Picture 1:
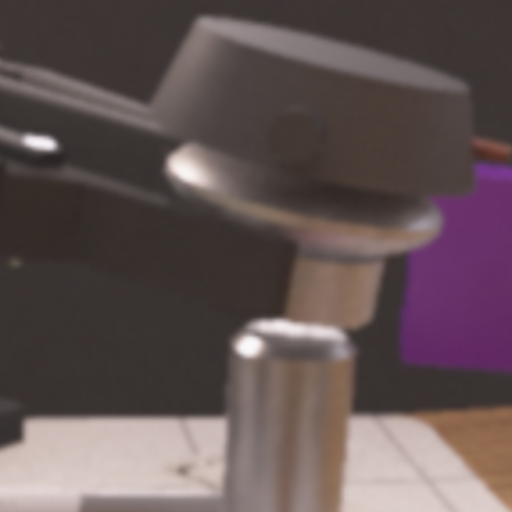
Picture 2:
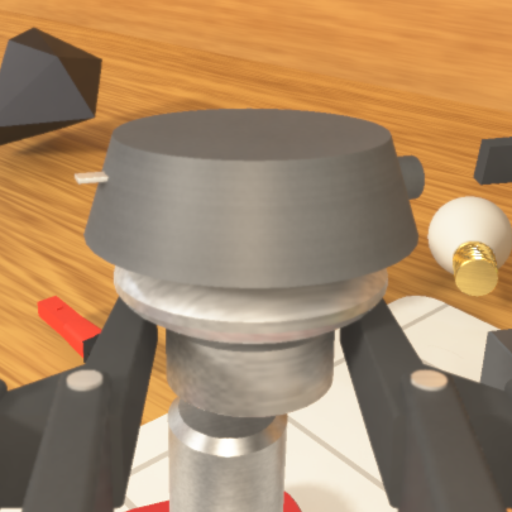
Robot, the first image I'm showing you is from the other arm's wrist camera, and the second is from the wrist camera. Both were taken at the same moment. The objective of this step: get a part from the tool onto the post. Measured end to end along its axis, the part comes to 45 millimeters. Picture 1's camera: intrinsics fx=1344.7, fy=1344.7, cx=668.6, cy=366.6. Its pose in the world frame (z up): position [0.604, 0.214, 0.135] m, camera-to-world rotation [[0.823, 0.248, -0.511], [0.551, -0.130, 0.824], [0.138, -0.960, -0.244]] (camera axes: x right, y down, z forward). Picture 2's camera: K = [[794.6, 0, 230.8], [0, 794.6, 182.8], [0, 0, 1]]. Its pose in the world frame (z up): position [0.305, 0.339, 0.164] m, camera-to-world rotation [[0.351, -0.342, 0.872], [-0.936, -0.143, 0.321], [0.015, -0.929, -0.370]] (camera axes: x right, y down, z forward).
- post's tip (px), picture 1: x=294, y=334
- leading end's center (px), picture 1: x=287, y=300
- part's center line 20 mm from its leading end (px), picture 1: x=308, y=194
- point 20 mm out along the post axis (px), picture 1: x=302, y=228
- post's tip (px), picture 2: x=227, y=405
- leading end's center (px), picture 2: x=249, y=373
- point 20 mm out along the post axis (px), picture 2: x=229, y=311
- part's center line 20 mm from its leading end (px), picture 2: x=250, y=270
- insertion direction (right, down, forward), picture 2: [-0.02, 0.93, 0.37]
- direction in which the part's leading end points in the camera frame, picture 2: [0.00, 0.97, 0.25]
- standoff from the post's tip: 7.1 mm
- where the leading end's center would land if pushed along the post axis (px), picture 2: x=248, y=406
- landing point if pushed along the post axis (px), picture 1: x=284, y=338
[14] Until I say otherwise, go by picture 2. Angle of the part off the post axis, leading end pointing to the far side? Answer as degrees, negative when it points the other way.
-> -7.2
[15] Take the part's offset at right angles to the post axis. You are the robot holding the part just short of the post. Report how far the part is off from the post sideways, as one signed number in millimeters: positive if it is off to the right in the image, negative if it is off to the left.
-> +3.8 mm
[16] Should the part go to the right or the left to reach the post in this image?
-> The left
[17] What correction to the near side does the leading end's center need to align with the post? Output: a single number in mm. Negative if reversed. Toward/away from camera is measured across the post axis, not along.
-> 0.1
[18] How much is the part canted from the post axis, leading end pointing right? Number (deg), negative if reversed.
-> 1.0
